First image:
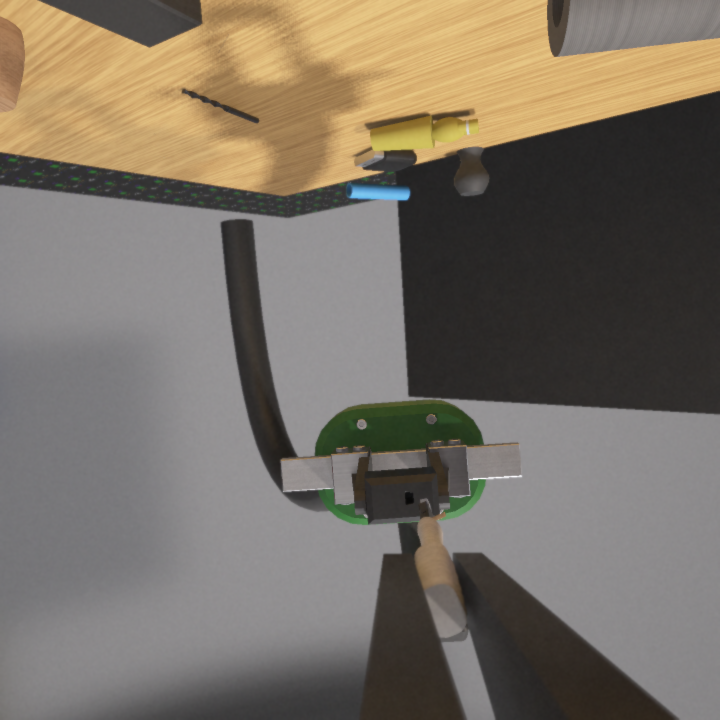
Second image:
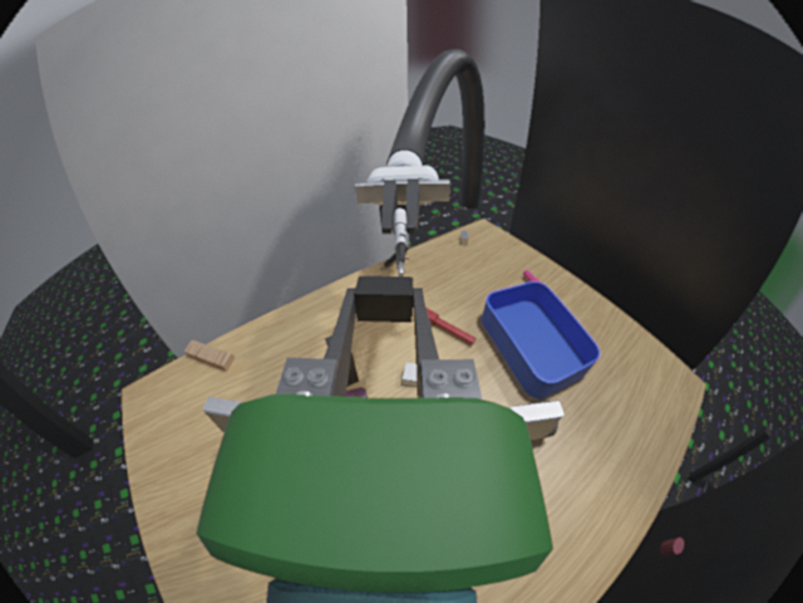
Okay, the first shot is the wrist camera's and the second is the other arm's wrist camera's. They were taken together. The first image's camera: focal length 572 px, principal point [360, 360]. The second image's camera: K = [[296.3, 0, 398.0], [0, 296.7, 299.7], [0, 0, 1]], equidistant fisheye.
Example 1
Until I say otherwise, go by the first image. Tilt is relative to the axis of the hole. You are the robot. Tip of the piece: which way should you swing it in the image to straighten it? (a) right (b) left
b
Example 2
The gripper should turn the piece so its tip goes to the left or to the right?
So the tip goes to the left.
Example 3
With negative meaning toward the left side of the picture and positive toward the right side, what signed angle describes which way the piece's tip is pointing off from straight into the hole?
+3°
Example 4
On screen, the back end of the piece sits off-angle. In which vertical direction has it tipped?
Down
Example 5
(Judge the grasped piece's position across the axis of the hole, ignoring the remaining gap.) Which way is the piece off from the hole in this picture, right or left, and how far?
Right, 4.4 mm
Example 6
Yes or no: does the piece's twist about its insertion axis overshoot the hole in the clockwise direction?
No
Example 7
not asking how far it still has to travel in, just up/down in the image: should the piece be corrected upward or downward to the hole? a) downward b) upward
a
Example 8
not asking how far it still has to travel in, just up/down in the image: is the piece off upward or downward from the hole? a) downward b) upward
b
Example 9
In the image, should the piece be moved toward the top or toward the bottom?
Bottom
